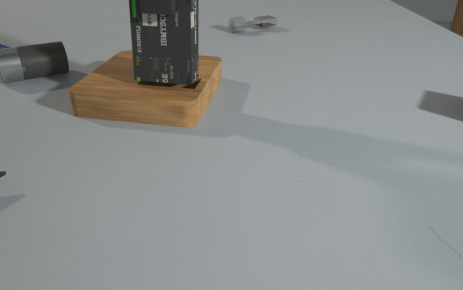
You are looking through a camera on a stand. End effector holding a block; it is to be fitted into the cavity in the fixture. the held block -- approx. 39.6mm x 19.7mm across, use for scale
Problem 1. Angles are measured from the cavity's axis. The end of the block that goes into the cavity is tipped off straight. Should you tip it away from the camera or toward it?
away

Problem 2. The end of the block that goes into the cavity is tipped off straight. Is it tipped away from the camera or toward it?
toward

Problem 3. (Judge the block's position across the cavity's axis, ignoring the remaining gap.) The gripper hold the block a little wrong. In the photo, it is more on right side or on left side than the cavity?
Left side

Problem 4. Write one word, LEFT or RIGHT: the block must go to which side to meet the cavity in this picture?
RIGHT

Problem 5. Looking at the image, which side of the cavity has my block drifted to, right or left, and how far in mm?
Left, 1.9 mm
